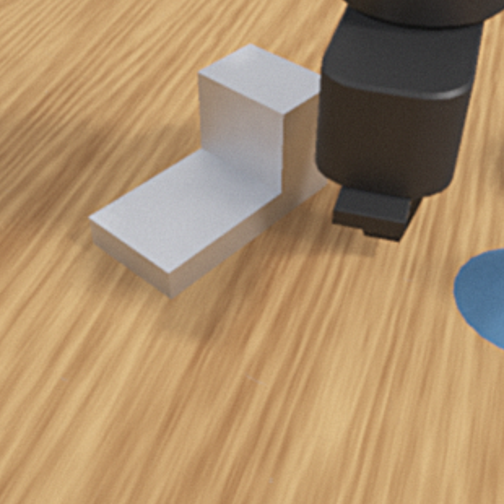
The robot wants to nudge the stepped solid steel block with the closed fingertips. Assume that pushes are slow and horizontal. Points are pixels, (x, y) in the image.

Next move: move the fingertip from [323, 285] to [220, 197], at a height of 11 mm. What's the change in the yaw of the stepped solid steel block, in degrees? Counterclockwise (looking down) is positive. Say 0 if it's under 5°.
-25
